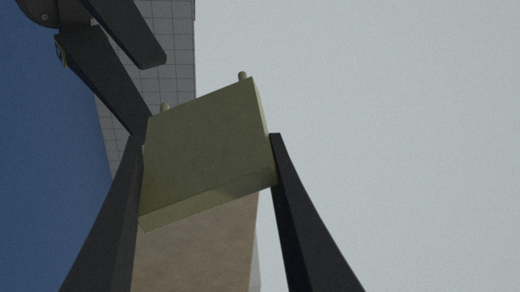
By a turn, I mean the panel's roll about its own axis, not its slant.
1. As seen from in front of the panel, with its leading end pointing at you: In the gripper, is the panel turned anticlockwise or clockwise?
Clockwise

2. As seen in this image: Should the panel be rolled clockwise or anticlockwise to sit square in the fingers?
Clockwise

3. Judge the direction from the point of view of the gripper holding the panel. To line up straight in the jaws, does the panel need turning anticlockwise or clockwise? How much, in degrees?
Clockwise, 23.6°

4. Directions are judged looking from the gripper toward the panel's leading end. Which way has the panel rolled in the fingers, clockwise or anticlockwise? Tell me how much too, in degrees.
Anticlockwise, 23.6°
